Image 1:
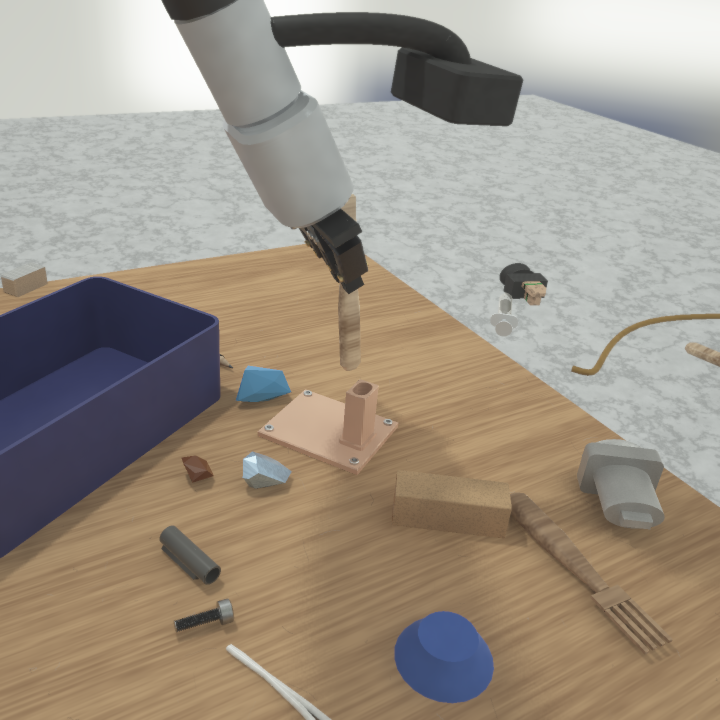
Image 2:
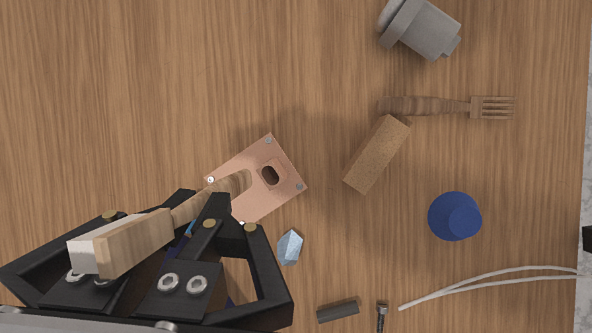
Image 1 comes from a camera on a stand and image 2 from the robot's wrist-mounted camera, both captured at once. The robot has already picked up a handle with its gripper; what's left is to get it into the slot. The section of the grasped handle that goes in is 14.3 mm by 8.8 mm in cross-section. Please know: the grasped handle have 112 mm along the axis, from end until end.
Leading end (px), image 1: [350, 368]
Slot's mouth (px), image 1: [362, 388]
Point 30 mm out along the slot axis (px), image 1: [366, 347]
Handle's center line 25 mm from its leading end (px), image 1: [349, 333]
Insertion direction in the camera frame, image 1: [-0.08, 0.86, 0.51]
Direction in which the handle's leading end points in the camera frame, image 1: [0.02, 0.89, 0.46]
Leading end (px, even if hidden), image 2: [247, 177]
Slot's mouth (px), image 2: [270, 175]
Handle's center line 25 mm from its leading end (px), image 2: [234, 185]
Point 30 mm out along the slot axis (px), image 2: [263, 181]
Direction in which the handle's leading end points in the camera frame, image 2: [0.12, -0.13, 0.98]
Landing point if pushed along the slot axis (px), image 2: [249, 176]
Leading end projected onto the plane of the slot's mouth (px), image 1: [349, 376]

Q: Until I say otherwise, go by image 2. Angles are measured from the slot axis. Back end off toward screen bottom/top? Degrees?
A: Toward screen bottom, 3°

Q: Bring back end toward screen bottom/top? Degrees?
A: Toward screen top, 3°

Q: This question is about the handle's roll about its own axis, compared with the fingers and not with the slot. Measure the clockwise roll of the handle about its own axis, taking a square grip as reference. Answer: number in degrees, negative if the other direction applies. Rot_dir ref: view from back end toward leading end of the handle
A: -10

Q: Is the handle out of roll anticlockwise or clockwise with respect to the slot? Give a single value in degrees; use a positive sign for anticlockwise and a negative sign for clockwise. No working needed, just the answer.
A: -29

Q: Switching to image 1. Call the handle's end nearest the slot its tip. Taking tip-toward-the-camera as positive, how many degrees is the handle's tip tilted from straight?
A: 3 degrees
